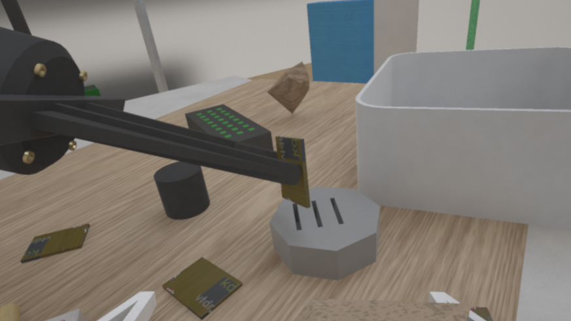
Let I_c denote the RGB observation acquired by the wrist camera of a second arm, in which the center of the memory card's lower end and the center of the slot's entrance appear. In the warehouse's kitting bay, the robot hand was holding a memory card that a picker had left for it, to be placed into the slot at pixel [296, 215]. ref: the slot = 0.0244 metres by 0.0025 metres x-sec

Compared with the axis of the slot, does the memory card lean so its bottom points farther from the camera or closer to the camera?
Closer

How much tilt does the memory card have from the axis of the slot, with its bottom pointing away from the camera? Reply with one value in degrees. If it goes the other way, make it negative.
-14.9

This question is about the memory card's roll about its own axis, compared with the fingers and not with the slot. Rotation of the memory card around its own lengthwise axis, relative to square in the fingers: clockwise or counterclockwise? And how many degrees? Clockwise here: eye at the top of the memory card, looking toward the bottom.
Counterclockwise, 23.6°

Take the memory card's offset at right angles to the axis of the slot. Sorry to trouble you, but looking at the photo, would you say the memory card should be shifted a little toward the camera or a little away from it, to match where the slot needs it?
away

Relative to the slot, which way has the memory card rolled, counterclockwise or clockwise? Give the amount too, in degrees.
Counterclockwise, 26.2°

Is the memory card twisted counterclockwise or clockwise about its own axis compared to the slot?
Counterclockwise
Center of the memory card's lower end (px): (295, 202)
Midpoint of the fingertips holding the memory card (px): (296, 170)
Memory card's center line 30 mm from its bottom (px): (289, 141)
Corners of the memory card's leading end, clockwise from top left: (282, 197), (285, 196), (310, 207), (306, 208)
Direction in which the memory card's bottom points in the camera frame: [0.10, 0.97, 0.22]
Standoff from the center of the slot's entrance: 11.9 mm
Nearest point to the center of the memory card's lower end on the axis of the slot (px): (294, 196)
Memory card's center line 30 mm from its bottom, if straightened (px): (288, 146)
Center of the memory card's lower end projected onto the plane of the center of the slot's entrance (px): (298, 222)
